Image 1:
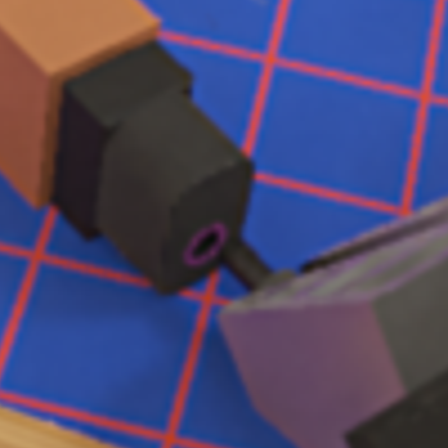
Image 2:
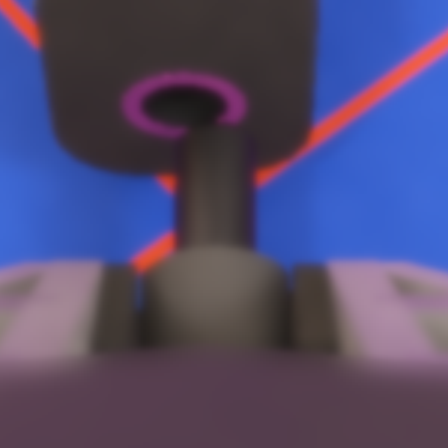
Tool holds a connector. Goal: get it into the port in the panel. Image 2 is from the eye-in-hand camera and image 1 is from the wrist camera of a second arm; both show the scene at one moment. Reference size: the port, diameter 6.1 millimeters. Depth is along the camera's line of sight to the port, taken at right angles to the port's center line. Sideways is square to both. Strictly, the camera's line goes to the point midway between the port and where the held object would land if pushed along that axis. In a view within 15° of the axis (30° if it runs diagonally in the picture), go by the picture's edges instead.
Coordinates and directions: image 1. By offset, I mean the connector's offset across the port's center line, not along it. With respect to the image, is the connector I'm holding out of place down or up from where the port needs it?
up
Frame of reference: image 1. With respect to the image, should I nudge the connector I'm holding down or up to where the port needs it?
down
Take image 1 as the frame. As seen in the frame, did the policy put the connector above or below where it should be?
Above
